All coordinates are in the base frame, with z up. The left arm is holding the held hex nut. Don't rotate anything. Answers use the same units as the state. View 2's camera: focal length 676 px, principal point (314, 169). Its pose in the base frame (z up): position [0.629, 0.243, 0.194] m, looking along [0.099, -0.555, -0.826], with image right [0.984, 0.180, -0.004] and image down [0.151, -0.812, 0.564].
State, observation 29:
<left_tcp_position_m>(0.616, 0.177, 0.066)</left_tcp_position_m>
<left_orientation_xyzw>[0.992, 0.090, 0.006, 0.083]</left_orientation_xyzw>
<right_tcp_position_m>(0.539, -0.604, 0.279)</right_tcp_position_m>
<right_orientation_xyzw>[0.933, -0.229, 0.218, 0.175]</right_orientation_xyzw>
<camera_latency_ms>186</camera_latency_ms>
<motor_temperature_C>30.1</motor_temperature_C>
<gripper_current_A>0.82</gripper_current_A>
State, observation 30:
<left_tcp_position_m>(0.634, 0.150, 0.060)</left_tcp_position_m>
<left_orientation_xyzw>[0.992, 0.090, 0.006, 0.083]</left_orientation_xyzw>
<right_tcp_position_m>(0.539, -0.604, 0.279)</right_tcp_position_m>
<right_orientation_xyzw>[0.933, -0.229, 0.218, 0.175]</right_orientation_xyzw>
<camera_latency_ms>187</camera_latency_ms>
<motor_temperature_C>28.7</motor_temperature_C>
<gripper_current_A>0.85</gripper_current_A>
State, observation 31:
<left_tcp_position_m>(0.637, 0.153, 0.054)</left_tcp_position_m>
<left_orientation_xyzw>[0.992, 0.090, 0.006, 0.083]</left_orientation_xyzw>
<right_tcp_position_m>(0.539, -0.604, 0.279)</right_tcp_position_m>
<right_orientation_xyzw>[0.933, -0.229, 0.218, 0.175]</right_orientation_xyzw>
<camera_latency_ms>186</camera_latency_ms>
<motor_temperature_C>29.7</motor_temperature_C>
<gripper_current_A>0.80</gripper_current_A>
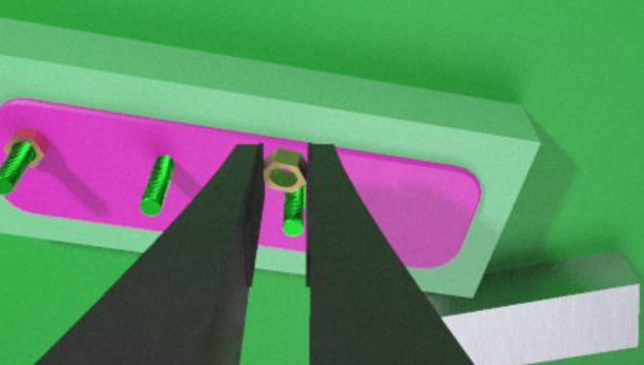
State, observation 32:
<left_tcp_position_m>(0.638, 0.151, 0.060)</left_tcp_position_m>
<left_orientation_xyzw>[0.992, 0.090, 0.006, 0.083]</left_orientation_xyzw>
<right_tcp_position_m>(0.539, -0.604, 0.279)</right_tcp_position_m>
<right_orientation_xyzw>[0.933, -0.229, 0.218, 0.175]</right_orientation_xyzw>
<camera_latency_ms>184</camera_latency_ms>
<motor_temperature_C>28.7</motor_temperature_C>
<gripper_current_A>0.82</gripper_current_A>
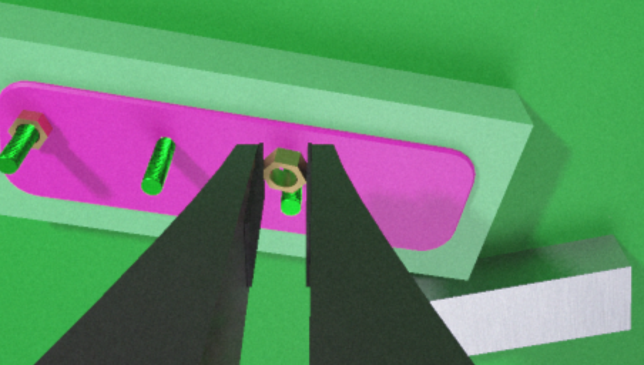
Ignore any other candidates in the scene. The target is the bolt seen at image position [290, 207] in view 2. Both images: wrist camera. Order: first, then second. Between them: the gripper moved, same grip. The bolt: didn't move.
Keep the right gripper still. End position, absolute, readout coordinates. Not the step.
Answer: (0.539, -0.604, 0.279)
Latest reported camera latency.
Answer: 184 ms
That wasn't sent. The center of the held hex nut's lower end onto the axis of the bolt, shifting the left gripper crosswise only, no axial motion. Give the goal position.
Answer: (0.642, 0.128, 0.060)
